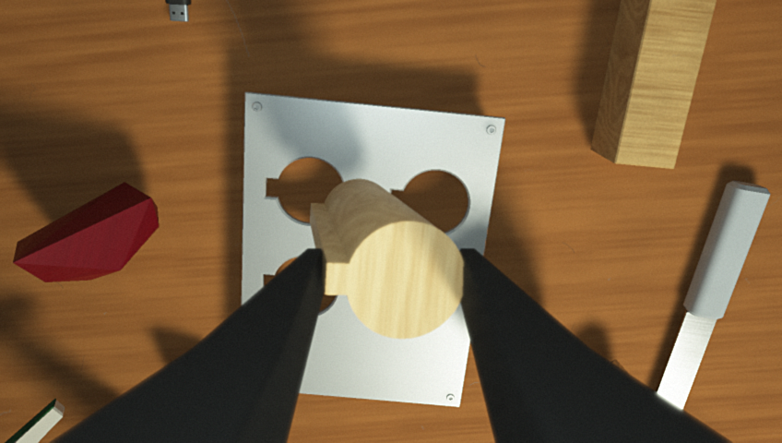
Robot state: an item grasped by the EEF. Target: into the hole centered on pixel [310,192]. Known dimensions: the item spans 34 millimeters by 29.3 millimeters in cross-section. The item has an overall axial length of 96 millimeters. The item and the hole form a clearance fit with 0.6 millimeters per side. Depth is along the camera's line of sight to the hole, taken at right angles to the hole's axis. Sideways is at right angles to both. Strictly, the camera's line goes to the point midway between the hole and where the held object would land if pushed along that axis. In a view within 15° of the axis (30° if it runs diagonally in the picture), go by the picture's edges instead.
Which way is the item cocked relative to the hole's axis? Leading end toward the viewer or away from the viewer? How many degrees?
Away, 11 deg
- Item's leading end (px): [358, 214]
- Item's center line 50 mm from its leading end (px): [377, 240]
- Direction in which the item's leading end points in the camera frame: [-0.18, -0.18, 0.97]
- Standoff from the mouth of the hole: 25.8 mm
